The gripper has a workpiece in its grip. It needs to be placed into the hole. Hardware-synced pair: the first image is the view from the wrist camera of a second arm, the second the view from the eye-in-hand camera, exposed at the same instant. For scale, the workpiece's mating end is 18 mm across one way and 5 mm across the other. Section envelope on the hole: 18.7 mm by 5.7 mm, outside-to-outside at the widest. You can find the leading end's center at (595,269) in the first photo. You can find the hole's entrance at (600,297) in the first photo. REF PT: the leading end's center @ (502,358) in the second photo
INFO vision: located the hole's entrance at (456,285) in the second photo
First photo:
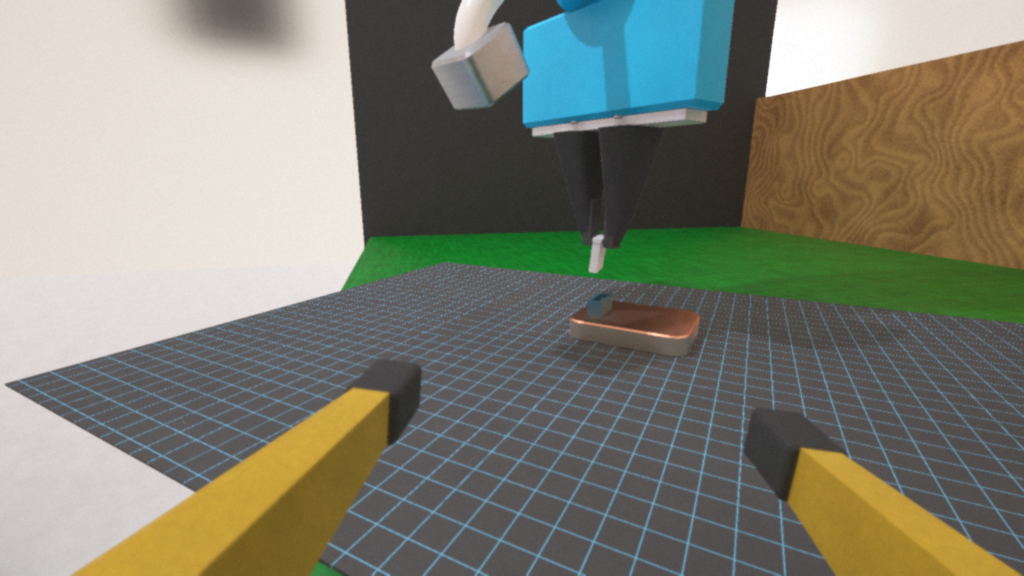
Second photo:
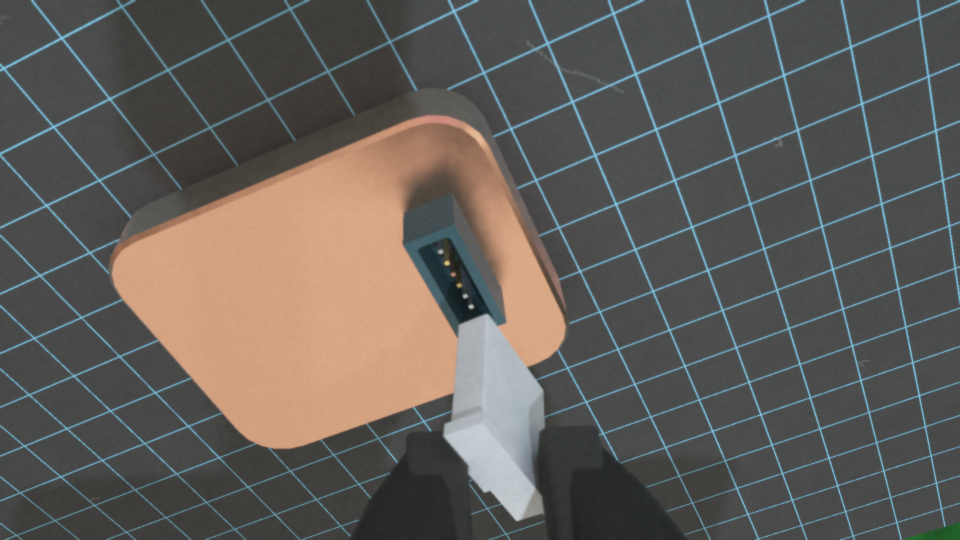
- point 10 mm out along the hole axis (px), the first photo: (601,282)
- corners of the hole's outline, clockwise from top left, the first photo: (591,300), (600,293), (609,294), (599,301)
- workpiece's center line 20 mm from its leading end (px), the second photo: (500,465)
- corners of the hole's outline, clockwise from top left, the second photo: (416,249), (449,236), (494,319), (463,330)
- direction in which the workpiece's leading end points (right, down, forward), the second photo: [0.03, -0.62, 0.79]
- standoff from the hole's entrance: 17 mm
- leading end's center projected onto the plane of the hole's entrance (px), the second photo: (493,290)
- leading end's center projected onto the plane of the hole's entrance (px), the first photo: (594,295)

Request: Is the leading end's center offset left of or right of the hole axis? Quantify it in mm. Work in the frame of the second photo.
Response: right, 6 mm

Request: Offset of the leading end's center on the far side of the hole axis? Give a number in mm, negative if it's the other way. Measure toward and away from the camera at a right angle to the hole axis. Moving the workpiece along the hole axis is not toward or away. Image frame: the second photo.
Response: 2

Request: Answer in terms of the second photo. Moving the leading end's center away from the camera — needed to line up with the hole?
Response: no

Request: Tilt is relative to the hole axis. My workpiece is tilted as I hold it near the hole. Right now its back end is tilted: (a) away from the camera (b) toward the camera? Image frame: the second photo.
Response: a

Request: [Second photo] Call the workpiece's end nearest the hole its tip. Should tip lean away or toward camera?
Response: away

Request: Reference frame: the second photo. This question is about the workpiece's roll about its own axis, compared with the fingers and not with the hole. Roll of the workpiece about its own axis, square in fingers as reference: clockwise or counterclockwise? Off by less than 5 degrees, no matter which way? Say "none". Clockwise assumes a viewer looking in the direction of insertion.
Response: counterclockwise

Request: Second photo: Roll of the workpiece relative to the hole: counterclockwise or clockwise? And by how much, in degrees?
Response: counterclockwise, 6 degrees

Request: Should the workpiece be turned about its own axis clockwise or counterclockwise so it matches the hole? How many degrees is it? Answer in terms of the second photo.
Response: clockwise, 6 degrees

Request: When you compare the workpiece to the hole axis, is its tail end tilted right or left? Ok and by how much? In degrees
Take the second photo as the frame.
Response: left, 6 degrees

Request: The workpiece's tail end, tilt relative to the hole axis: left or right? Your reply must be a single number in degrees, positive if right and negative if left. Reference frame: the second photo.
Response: -6

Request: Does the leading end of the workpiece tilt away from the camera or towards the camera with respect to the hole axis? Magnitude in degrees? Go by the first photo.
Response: away, 2 degrees

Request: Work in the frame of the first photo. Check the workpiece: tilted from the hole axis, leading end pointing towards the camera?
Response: no
